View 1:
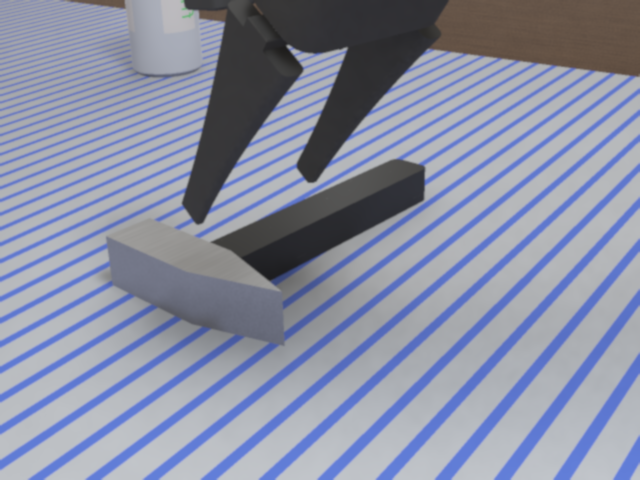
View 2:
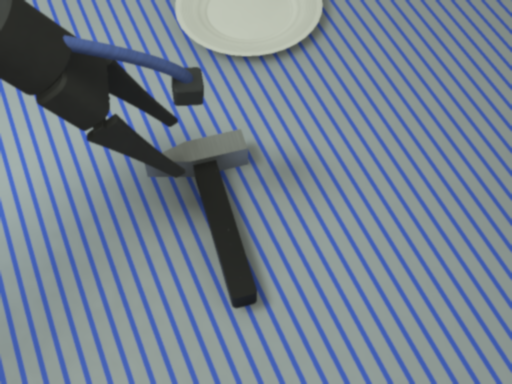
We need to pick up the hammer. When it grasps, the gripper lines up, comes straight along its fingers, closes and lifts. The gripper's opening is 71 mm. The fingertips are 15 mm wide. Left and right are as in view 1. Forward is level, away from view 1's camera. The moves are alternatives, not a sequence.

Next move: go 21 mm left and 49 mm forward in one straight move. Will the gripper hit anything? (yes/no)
no

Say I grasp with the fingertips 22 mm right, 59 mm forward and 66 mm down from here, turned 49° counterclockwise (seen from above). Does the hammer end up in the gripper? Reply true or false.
false
